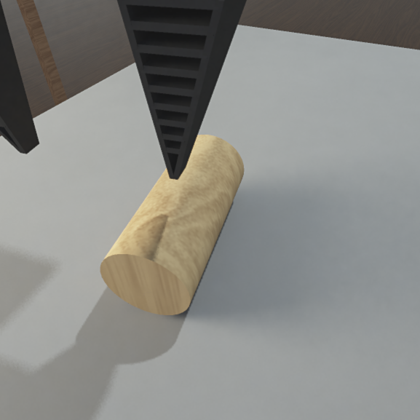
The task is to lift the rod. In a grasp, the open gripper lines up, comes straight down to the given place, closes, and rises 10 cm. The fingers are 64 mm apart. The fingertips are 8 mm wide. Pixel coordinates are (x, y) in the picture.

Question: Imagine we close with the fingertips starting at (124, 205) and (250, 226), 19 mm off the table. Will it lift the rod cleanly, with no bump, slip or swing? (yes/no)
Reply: yes
